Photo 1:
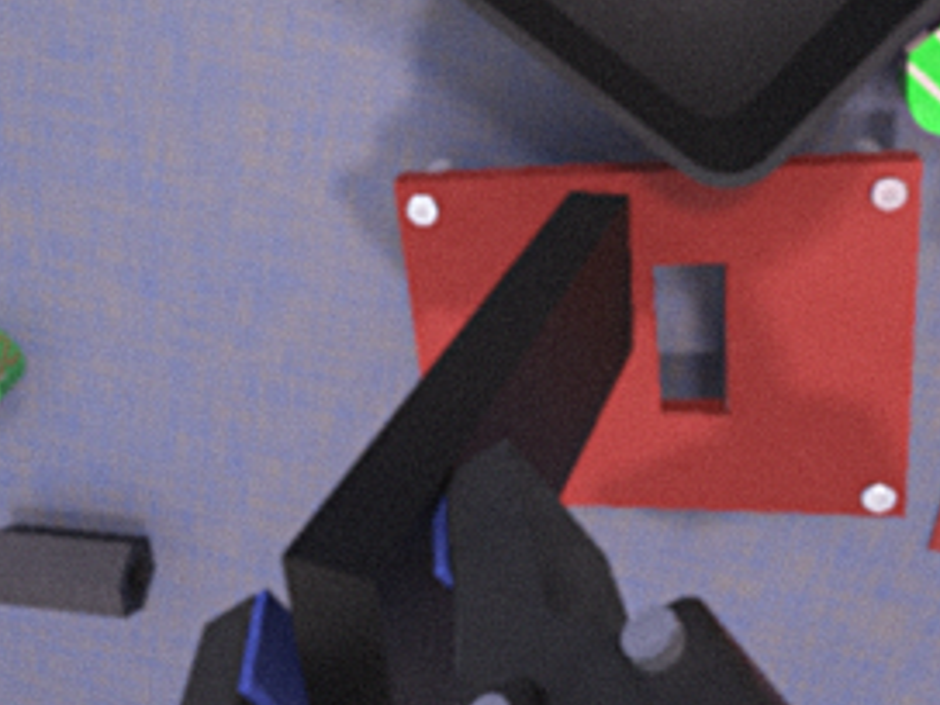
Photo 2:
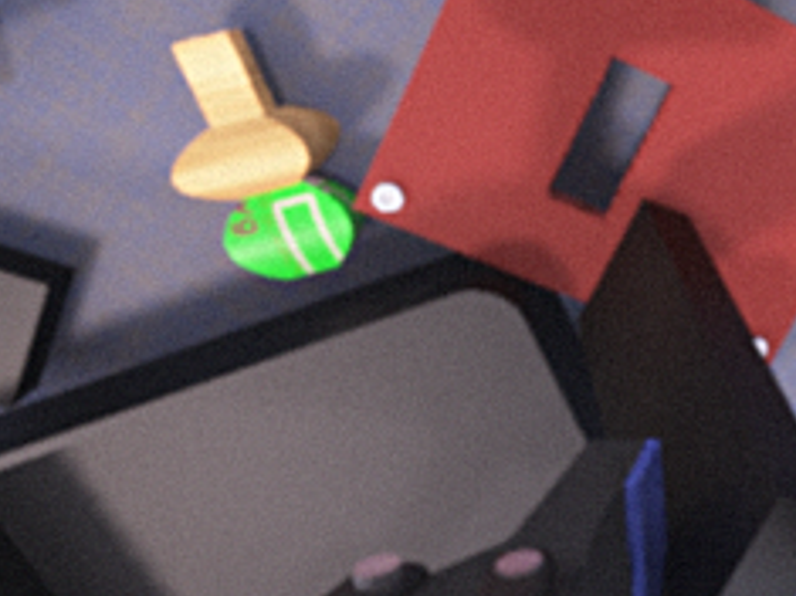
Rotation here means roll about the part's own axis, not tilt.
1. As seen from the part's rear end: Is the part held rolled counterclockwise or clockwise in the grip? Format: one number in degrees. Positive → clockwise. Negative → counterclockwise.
34
